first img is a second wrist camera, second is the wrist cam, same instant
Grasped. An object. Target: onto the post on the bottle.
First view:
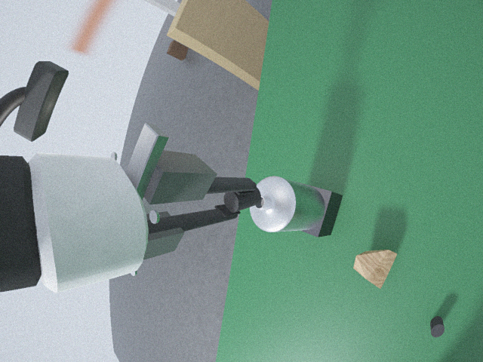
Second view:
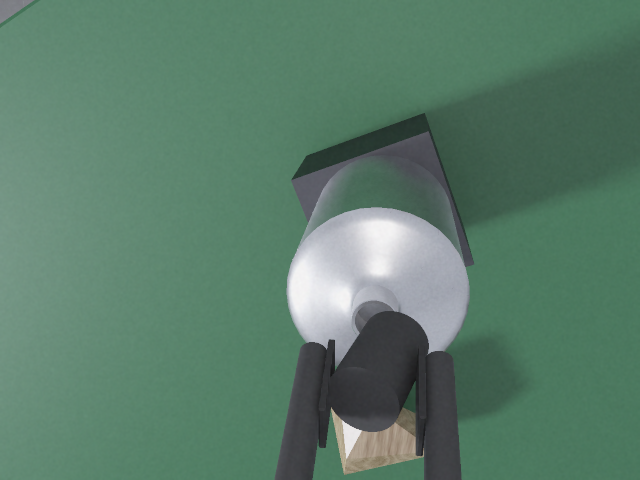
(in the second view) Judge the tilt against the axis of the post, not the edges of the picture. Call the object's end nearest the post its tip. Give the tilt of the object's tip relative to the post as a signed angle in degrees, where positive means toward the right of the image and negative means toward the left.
+16°
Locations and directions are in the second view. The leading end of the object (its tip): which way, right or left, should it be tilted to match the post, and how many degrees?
Left, 16°
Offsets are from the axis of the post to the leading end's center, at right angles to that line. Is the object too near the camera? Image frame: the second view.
Yes
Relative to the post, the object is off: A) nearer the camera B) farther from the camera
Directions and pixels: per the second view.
A
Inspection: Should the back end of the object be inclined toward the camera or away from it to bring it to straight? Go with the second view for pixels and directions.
The back end should be inclined 7° toward the camera.
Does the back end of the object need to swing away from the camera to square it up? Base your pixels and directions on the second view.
No
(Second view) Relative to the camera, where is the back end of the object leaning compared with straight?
Away from the camera
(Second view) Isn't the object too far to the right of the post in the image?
Yes
